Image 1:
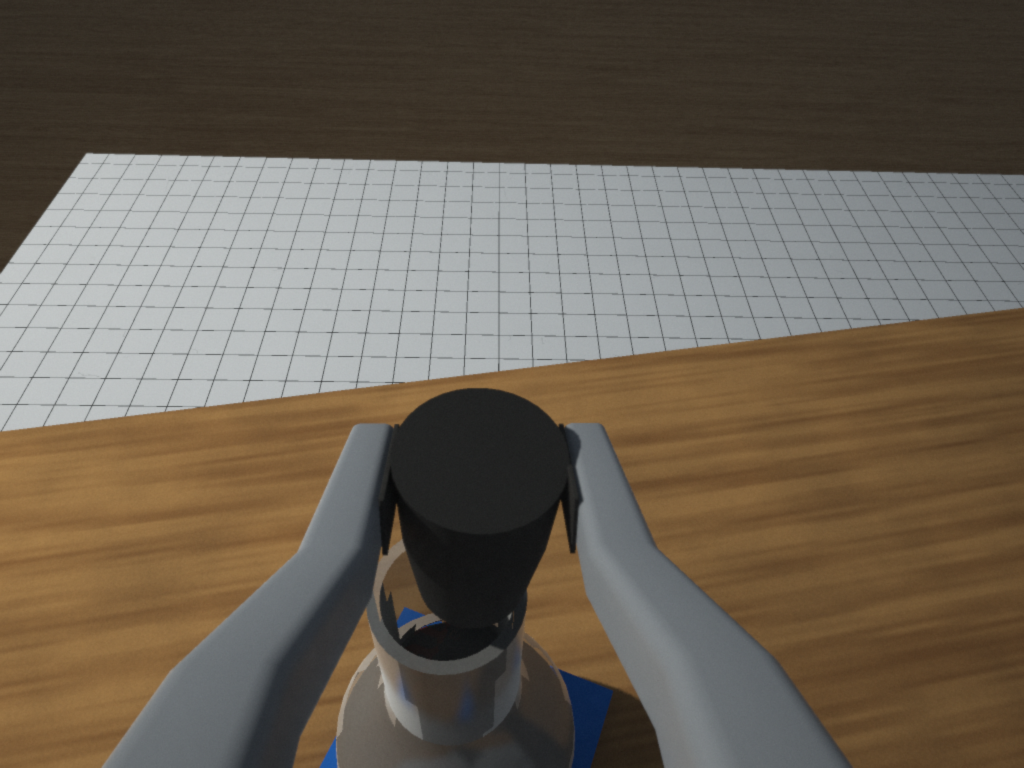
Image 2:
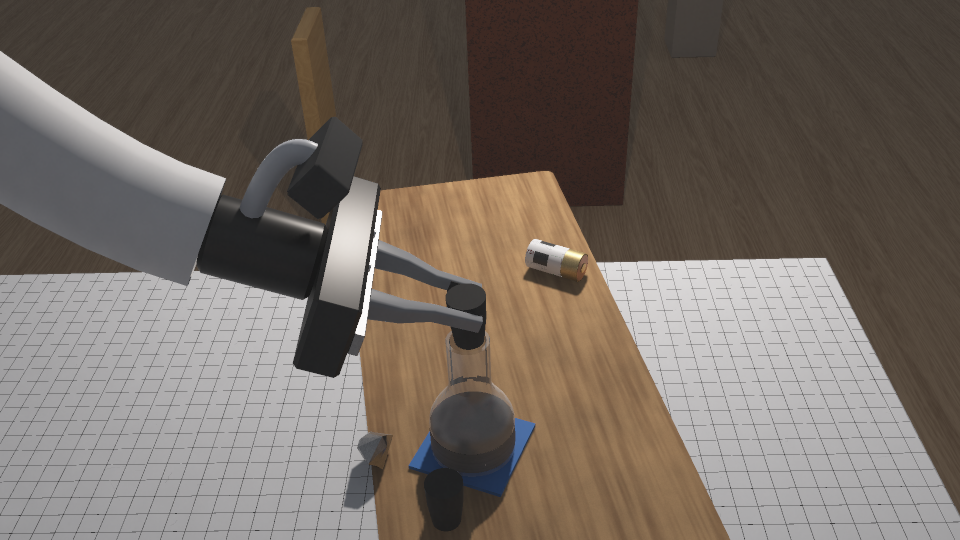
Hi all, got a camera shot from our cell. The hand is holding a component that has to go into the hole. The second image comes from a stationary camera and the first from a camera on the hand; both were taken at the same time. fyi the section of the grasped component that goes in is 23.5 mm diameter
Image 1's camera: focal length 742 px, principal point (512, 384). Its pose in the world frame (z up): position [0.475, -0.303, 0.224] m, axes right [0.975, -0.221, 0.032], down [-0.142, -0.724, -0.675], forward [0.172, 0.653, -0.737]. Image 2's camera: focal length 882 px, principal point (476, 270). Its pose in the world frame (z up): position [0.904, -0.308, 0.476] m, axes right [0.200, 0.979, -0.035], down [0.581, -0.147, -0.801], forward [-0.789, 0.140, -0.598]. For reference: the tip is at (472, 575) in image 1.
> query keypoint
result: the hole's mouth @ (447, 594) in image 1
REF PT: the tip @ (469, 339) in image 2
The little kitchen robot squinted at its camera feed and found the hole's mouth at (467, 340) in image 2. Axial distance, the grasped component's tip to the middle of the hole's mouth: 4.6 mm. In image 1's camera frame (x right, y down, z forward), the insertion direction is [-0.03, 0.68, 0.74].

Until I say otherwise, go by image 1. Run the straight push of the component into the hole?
No. Tilt the component's back end 2° left, pivoting on its tip. Move the component 4.6 mm left and 1.0 mm closer to the camera. Then slide it straight in.
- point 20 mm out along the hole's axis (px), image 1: (443, 535)
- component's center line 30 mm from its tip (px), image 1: (478, 479)
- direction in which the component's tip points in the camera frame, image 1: [-0.07, 0.66, 0.75]
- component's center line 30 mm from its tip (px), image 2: (466, 303)
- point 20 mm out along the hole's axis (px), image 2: (466, 316)
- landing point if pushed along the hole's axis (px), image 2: (469, 344)
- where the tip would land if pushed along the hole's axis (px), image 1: (472, 587)
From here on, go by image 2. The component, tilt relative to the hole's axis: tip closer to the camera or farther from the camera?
farther
